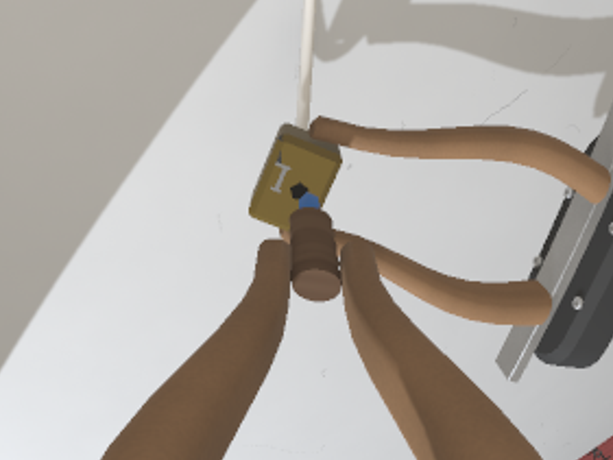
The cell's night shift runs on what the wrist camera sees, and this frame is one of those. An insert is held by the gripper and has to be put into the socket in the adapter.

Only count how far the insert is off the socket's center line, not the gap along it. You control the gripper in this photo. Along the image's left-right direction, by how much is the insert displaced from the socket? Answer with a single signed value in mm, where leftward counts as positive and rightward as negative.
-2.8 mm
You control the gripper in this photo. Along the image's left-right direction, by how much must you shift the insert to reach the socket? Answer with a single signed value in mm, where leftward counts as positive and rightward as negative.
+2.8 mm
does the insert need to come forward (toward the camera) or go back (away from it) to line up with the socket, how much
back, 5.6 mm
